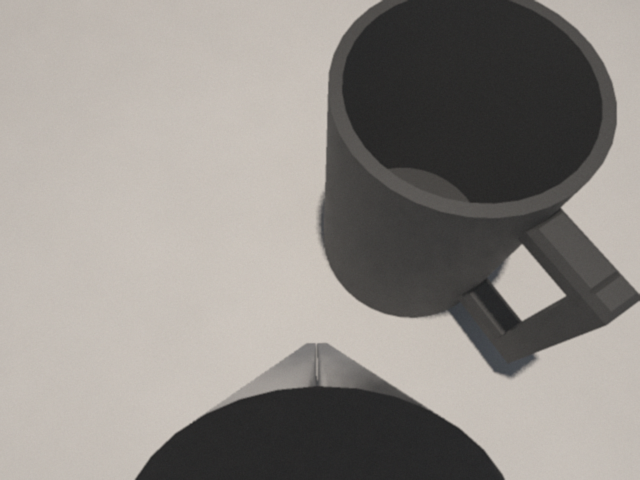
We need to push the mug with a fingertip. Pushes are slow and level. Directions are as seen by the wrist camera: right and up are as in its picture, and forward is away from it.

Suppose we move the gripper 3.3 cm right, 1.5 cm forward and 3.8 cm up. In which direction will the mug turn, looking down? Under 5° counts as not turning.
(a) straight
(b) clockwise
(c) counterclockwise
a

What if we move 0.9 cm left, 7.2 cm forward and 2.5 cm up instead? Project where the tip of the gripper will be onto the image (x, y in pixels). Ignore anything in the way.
(297, 251)

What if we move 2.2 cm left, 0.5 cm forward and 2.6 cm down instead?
(237, 443)

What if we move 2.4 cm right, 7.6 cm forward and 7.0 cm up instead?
(374, 146)

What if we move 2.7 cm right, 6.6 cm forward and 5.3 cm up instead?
(385, 183)
